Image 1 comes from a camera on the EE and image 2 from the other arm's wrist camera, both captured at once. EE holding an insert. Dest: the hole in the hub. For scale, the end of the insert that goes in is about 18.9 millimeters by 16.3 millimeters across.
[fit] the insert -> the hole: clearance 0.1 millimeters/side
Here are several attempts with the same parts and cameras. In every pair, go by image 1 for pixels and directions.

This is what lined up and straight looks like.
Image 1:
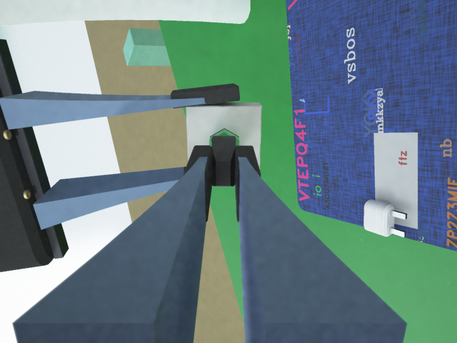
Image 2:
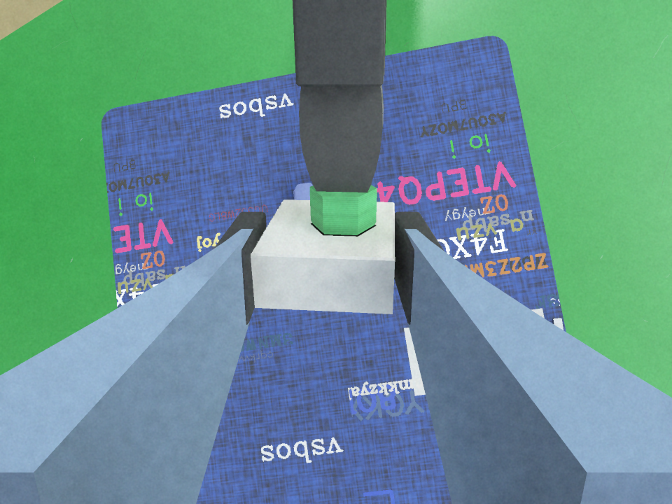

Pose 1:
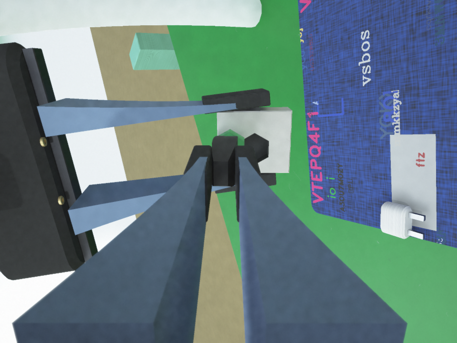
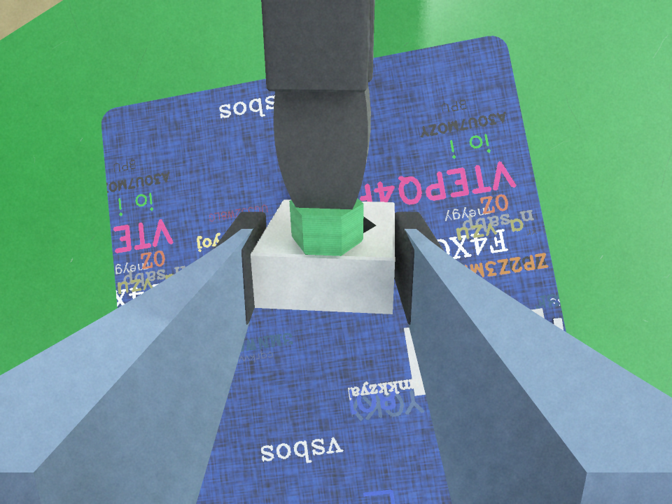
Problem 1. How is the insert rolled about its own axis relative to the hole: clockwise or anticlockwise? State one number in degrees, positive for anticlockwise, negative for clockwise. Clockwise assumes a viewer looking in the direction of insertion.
-0.6

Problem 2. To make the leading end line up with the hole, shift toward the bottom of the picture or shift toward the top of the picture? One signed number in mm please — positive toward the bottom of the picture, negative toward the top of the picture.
2.8

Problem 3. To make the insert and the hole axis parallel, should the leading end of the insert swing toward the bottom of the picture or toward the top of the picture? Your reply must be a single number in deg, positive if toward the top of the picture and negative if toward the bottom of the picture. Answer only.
-0.3
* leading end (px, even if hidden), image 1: (230, 144)

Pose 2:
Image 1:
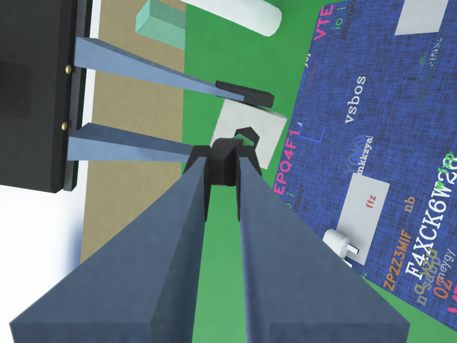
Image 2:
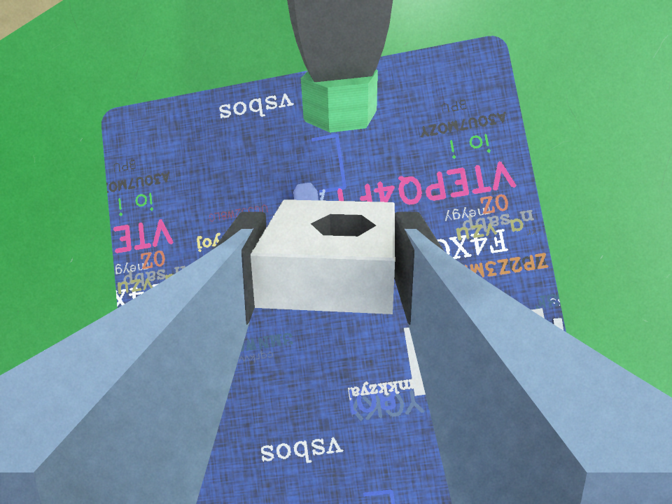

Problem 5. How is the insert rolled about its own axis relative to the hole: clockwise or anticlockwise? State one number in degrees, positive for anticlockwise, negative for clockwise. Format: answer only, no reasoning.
18.9

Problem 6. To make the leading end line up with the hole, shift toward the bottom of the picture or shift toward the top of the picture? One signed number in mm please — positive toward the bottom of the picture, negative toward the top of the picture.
1.7

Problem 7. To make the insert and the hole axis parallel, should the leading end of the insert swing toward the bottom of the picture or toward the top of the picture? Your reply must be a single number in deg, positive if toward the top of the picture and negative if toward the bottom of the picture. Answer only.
3.7
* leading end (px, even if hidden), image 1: (239, 149)
